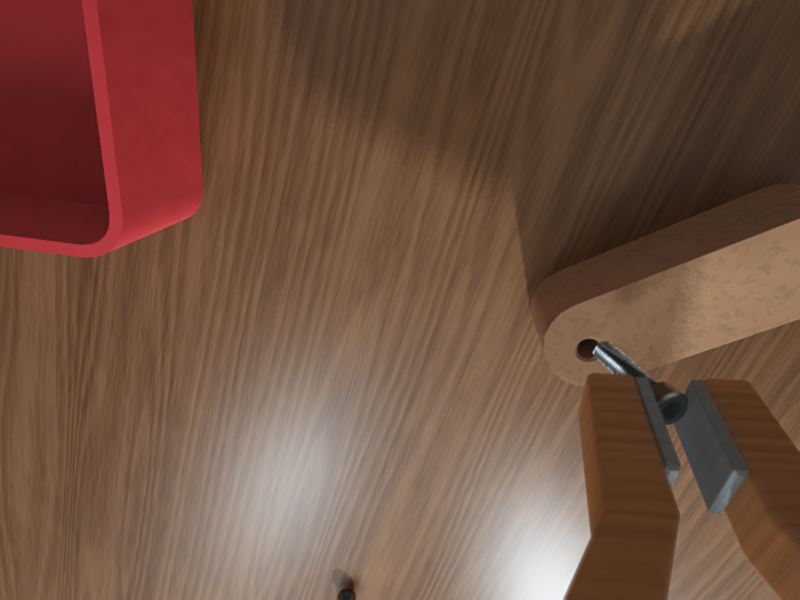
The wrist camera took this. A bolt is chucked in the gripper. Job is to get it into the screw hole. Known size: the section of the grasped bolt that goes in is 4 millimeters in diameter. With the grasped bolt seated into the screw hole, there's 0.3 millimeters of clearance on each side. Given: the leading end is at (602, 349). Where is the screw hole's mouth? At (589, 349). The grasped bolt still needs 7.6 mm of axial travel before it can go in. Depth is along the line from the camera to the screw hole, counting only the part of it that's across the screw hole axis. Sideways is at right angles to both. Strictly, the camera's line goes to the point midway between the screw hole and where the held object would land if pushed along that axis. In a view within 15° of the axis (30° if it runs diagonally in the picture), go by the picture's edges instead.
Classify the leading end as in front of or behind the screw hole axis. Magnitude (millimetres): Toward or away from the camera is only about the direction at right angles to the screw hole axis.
In front, 3 mm

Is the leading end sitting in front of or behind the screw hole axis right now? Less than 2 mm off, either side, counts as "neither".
In front

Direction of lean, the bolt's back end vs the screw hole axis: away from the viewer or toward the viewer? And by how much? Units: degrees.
Away, 11.0°

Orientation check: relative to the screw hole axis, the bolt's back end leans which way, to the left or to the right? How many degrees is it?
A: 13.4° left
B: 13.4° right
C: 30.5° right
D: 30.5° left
B

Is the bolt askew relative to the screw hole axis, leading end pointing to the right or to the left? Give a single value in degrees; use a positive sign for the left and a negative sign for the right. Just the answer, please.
+13.4

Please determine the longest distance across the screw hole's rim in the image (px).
24 px

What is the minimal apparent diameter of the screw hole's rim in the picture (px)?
20 px

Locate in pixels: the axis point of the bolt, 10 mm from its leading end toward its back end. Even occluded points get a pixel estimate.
(634, 377)

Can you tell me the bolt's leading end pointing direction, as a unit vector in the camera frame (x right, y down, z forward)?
[-0.19, -0.40, 0.90]

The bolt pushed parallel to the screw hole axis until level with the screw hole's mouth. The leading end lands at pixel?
(592, 332)
